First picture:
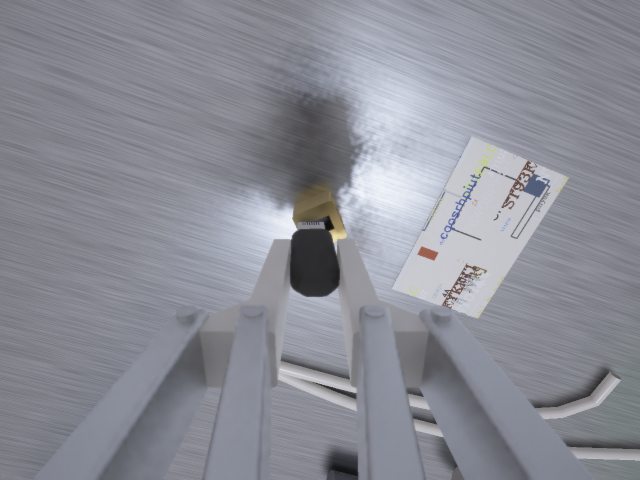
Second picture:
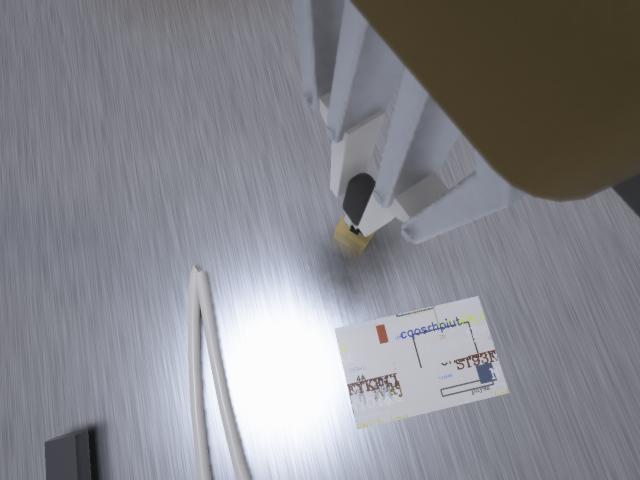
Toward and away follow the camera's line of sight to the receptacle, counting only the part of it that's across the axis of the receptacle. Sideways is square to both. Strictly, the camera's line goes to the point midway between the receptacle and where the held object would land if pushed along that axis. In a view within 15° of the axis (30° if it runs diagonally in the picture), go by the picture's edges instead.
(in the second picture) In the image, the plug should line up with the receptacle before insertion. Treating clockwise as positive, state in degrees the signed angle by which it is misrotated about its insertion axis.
+24°
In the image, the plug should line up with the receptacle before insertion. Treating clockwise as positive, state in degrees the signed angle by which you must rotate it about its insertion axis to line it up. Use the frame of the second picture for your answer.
-24°
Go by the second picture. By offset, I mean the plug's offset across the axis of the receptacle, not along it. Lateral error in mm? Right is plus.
-3.5 mm
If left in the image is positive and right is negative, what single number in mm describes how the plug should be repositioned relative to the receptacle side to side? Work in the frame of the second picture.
-3.5 mm
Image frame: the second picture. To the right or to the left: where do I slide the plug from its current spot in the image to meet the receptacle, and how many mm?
To the right, 3.5 mm
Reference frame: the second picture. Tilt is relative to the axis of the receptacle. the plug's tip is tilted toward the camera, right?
no
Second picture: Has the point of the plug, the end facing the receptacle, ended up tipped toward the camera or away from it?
Away from it
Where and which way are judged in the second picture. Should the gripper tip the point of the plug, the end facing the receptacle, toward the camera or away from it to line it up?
Toward the camera
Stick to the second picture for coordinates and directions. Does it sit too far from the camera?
Yes.
